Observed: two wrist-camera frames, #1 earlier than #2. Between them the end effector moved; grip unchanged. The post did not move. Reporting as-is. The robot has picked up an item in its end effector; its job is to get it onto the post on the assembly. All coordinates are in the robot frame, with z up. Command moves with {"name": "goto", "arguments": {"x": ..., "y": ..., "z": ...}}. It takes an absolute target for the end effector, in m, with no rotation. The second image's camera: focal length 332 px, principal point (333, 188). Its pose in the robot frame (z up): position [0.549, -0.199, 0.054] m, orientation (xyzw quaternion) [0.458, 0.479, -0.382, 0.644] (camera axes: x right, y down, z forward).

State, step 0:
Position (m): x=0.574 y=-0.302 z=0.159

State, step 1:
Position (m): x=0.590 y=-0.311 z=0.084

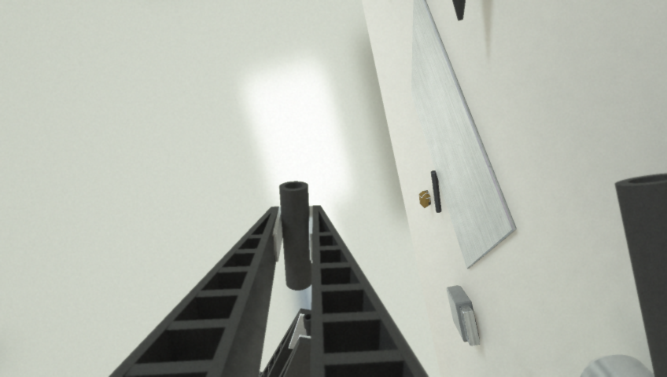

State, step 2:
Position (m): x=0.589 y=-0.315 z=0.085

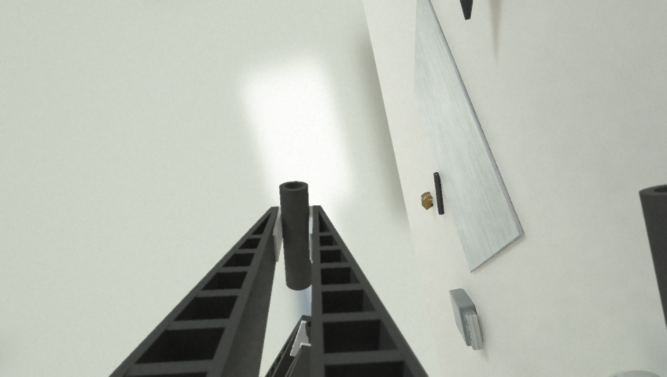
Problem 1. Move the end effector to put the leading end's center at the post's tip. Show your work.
Now at x=0.589 y=-0.315 z=0.085
Move by x=0.021 y=-0.002 z=0.002
x: 0.589 + 0.021 = 0.610
y: -0.315 - 0.002 = -0.317
z: 0.085 + 0.002 = 0.087
=> {"name": "goto", "arguments": {"x": 0.610, "y": -0.317, "z": 0.087}}
